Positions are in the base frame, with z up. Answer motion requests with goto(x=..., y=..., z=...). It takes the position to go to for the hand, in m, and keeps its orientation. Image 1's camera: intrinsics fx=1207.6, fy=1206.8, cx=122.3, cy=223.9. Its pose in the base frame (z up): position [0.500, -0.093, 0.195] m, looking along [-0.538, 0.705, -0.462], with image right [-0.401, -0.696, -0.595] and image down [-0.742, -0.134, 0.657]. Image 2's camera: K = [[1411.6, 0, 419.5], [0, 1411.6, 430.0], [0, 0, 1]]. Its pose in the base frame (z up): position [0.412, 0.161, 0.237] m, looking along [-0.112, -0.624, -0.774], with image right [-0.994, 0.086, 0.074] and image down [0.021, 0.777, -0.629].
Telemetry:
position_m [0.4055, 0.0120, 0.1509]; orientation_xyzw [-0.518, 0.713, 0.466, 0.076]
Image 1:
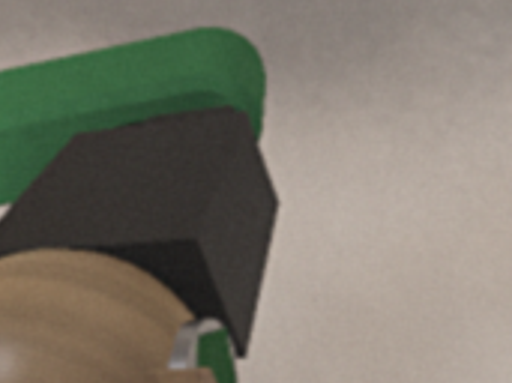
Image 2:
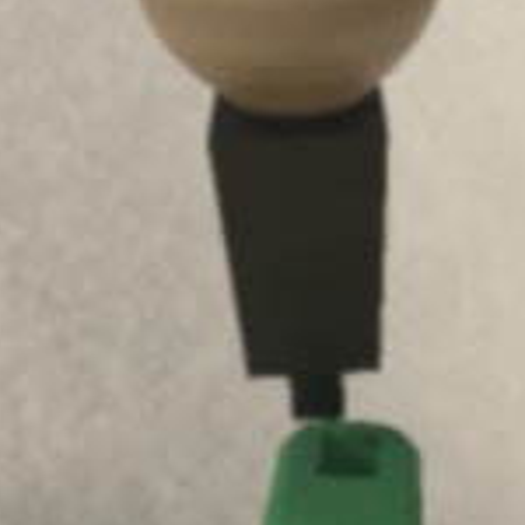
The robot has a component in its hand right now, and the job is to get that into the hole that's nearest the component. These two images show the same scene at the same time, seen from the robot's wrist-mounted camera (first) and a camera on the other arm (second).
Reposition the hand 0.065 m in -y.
goto(x=0.4055, y=-0.0530, z=0.1509)
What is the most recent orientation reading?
[-0.518, 0.713, 0.466, 0.076]
